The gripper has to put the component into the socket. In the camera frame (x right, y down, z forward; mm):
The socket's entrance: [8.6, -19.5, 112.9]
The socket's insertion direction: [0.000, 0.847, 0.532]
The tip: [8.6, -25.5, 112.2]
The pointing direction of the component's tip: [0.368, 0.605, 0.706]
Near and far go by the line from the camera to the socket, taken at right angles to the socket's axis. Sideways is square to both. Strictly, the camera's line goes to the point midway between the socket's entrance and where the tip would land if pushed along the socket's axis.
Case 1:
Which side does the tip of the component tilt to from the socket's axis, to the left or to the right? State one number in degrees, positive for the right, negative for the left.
+20
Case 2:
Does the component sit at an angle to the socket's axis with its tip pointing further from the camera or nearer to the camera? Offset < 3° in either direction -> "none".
further
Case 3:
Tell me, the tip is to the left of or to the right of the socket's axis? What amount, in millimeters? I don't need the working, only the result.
left, 0.2 mm
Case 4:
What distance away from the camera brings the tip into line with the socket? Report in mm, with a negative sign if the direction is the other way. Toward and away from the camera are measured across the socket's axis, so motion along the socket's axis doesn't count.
-2.7
